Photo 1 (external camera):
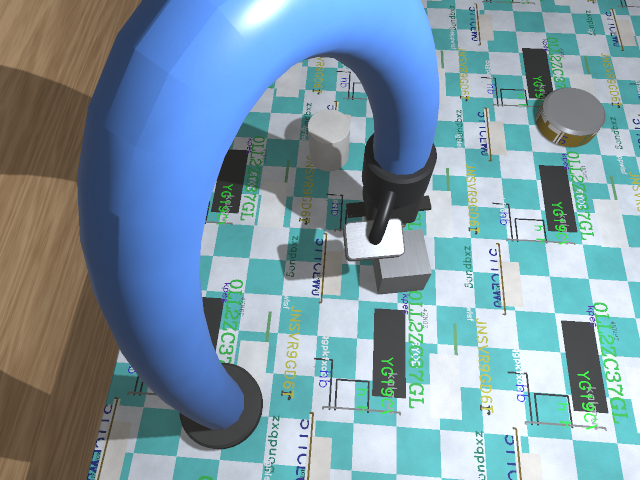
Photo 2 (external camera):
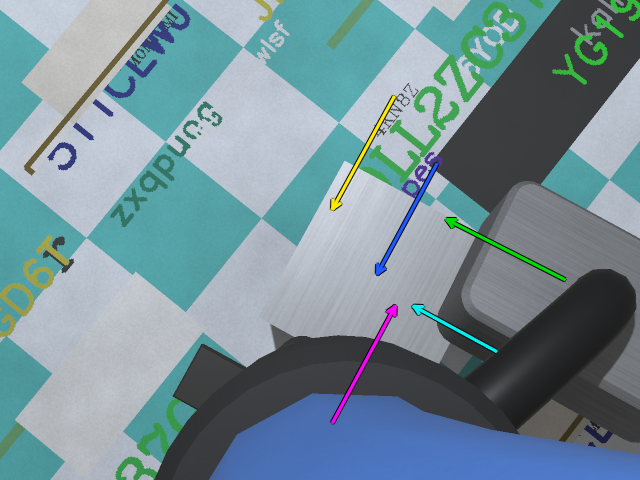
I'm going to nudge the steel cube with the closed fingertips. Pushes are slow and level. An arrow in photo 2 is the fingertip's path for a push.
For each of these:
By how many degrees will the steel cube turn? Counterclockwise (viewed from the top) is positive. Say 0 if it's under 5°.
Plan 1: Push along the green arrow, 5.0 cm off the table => 27
